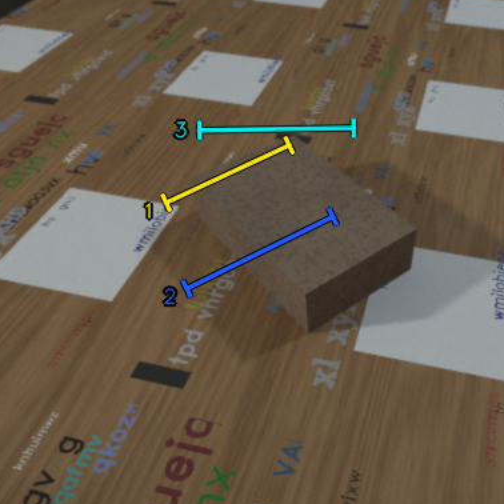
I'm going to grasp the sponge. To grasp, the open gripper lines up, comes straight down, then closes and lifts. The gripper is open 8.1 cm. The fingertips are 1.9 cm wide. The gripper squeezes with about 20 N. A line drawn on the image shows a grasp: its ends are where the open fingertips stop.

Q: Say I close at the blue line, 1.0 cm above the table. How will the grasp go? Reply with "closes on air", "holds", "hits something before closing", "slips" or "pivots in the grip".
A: hits something before closing
